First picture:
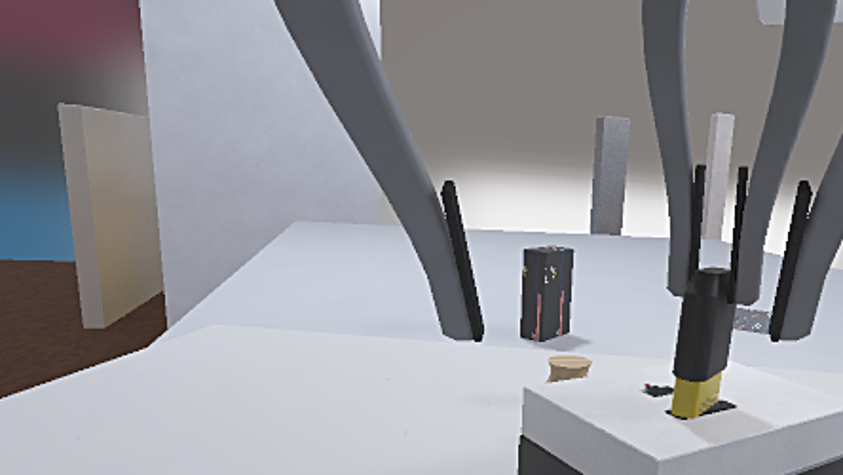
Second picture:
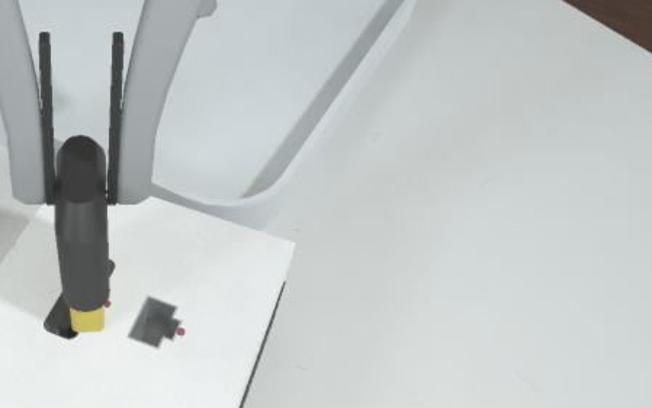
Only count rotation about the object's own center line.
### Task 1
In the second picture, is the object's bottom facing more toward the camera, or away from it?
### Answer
Away
